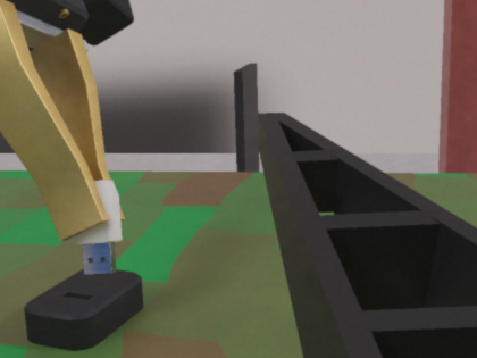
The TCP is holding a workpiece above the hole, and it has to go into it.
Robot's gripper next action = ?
Tilt the workpiece's top 17° towards the camera, pivoting on its tip. Twist it 6° clockwise, as seen from its top. Shift the workpiece 9.4 mm left and 9.9 mm away from the camera. Then push it straight in.
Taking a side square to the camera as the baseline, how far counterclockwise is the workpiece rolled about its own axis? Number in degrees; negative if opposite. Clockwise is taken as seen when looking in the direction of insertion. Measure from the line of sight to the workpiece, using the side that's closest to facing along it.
-27
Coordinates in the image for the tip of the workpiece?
(100, 274)
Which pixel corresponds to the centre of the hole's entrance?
(78, 296)
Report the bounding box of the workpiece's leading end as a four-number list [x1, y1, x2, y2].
[83, 272, 116, 275]
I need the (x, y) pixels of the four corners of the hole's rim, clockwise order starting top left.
(61, 296), (68, 292), (94, 296), (87, 300)
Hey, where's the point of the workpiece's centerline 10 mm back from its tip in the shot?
(98, 248)
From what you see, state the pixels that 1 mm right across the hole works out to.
2.5
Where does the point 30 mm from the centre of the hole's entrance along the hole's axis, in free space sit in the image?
(71, 224)
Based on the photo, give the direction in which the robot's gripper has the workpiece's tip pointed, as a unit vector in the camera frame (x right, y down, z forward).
[0.07, 1.00, -0.05]
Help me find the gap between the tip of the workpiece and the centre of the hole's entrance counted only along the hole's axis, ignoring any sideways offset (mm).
12.1
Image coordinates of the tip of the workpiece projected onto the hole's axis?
(75, 267)
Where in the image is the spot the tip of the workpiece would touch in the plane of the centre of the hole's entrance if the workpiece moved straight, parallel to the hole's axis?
(102, 303)
